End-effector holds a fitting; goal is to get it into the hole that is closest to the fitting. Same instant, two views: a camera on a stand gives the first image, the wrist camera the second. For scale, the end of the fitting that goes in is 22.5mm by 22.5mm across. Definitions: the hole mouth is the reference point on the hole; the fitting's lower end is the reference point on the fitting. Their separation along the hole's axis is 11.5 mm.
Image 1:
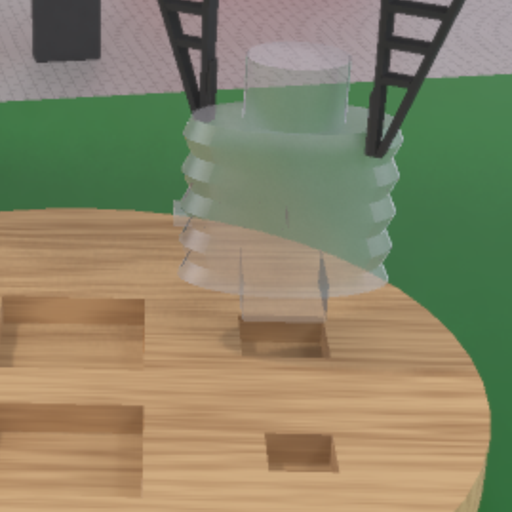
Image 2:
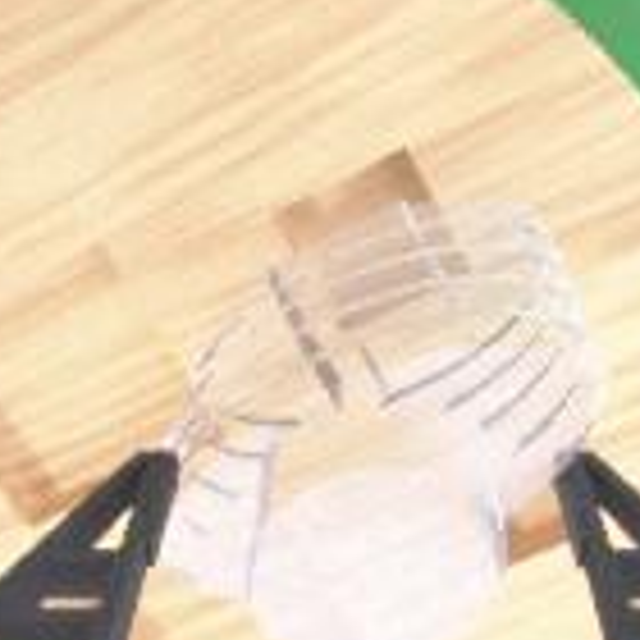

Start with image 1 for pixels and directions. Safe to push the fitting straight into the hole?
Not yet. Move the fitting 1.3 mm right and 2.8 mm to the far side. Then slide it straight in.
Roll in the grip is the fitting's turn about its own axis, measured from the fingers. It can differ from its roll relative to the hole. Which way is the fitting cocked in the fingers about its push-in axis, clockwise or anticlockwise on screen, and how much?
anticlockwise, 27°
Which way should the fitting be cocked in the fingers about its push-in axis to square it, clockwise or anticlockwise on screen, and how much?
clockwise, 27°
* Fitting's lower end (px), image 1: [280, 303]
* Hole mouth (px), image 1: [283, 336]
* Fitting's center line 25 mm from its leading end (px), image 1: [286, 220]
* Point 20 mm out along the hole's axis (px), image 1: [288, 271]
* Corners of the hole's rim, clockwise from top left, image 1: [237, 314], [322, 316], [331, 358], [242, 356]
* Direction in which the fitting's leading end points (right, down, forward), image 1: [-0.03, 0.89, 0.46]
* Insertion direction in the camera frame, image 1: [-0.02, 0.89, 0.46]
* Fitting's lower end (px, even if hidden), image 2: [371, 288]
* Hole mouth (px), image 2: [372, 243]
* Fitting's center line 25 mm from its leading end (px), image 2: [372, 361]
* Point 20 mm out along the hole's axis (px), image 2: [373, 292]
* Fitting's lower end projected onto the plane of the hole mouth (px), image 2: [370, 260]
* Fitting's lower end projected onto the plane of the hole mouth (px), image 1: [278, 340]
